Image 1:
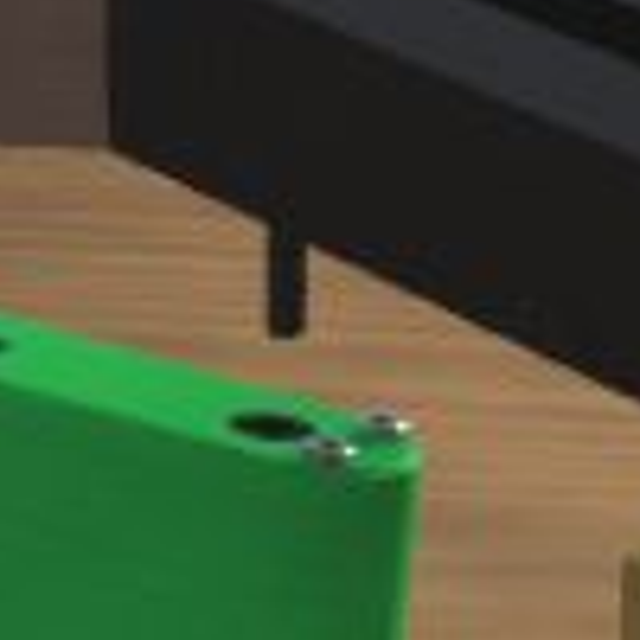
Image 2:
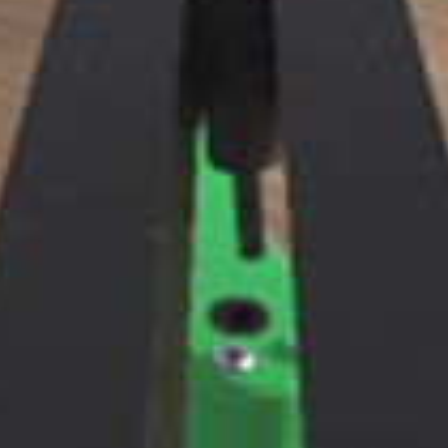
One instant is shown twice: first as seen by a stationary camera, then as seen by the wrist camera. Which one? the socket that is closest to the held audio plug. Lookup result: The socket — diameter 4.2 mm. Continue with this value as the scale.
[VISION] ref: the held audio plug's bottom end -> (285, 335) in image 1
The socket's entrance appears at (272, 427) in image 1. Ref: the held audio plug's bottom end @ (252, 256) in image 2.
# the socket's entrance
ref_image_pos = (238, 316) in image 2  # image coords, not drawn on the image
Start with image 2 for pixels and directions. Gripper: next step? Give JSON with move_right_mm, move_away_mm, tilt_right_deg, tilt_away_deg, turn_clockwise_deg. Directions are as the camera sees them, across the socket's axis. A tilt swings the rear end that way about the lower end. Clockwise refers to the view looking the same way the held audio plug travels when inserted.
{"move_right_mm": -1.1, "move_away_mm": -0.7, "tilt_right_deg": 8, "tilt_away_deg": 2, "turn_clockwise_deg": 0}
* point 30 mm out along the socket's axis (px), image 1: (304, 94)
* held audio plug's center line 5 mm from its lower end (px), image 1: (286, 281)
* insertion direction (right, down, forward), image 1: [-0.07, 0.97, 0.22]
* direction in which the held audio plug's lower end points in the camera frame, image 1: [0.03, 0.95, 0.32]
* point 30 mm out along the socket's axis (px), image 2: (255, 92)
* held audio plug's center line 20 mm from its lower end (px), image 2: (240, 107)
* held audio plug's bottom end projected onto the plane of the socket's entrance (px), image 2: (248, 313)
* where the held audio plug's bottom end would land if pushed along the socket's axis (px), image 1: (277, 423)
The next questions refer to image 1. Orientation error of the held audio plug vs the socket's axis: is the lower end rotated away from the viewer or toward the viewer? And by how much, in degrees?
away, 6.2 degrees
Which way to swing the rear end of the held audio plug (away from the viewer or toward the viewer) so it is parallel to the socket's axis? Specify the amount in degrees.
away, 6.2 degrees
